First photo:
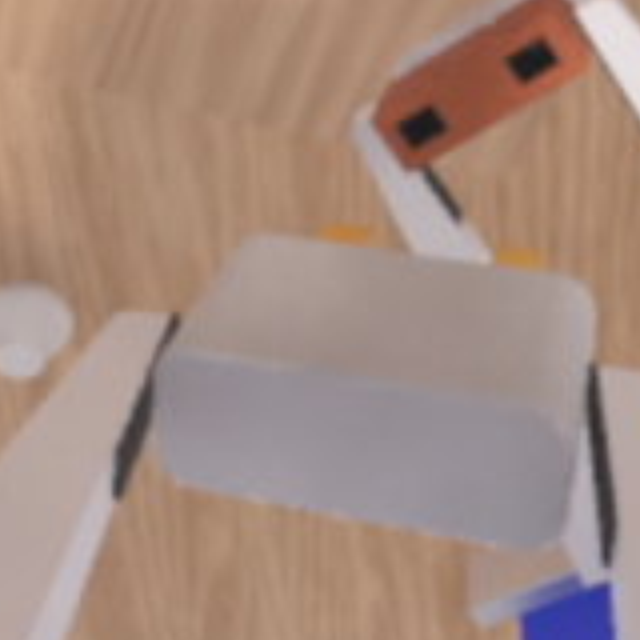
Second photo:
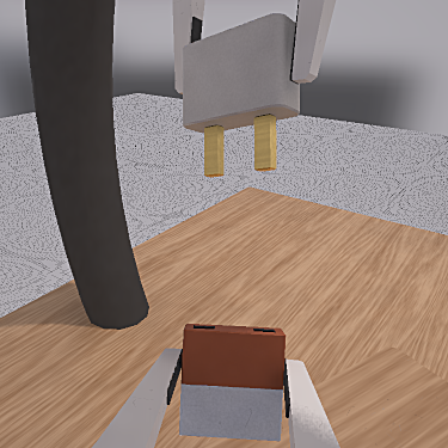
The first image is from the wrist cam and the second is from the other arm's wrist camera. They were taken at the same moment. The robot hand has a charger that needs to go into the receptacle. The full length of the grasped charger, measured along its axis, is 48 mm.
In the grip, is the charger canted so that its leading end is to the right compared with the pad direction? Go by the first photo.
yes
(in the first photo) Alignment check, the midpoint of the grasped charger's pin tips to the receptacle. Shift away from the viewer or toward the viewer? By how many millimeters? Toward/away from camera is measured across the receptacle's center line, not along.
toward, 3 mm
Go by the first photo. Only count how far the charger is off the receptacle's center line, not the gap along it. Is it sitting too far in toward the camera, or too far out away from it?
Too far out away from it
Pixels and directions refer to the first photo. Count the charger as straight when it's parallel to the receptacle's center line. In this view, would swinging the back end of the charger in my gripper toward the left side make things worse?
Yes
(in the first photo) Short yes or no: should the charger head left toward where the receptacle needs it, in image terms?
Yes
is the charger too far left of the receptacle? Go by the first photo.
no
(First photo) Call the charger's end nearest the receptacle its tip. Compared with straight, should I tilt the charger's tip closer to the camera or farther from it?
Farther from the camera.
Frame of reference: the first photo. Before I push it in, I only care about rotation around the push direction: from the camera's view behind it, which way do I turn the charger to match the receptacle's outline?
Counterclockwise
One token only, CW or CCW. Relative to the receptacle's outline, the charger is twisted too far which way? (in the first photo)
CW
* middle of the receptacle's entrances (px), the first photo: [475, 94]
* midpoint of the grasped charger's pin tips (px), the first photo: [434, 248]
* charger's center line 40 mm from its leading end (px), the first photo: [368, 409]
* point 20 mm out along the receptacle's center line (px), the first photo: [461, 134]
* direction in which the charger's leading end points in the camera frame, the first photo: [0.30, -0.25, 0.92]
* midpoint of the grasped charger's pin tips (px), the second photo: [238, 173]
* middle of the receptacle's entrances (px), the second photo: [234, 328]
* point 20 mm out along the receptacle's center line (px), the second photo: [236, 274]
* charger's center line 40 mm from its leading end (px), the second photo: [238, 60]
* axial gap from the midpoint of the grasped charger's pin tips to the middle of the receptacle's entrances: 56 mm
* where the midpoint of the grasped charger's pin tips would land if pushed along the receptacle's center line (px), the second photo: [231, 330]
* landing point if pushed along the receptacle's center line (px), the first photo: [480, 111]
